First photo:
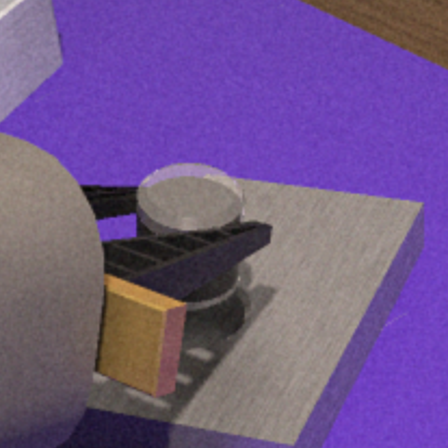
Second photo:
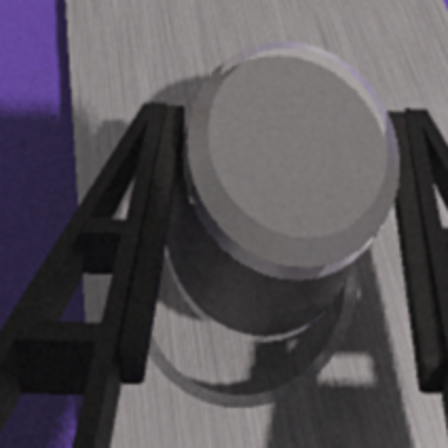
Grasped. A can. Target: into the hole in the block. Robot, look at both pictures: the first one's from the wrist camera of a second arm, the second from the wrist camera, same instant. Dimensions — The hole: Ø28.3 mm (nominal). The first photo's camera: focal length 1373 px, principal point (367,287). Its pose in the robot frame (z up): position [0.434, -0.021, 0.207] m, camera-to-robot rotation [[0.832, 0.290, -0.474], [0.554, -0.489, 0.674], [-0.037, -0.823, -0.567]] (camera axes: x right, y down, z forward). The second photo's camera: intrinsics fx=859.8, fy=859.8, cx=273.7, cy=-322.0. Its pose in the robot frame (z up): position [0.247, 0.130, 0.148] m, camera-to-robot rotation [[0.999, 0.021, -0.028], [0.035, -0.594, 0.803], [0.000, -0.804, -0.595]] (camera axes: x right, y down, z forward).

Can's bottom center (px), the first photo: (187,280)
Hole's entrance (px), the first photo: (186,311)
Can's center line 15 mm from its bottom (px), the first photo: (189,231)
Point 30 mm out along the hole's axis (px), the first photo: (171,205)
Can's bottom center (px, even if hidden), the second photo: (254,232)
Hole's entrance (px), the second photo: (243,261)
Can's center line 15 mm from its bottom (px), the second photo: (277,182)
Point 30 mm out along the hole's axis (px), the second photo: (238,158)
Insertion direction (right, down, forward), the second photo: [0.00, 0.80, 0.59]
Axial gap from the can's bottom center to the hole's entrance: 9 mm
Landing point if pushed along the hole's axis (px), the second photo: (255,261)
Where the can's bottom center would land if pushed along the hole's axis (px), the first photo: (191,313)

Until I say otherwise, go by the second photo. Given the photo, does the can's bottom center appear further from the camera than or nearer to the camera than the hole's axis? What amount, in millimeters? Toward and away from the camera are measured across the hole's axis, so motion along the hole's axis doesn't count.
0 mm

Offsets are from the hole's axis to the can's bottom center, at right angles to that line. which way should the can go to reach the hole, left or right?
left

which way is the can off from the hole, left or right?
right

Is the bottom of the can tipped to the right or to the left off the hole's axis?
Left

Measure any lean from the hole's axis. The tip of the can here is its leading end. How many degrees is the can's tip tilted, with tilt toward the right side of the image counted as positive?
-11°

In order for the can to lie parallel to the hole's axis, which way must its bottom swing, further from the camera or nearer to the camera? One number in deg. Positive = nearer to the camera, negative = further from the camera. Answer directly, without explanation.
1
